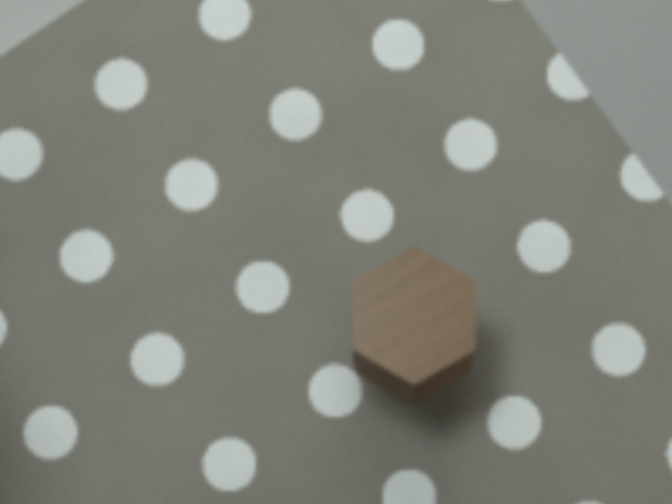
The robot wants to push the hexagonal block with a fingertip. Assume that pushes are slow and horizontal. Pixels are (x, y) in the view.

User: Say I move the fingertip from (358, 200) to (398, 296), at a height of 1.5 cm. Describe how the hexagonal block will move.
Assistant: It slides along with almost no turn.
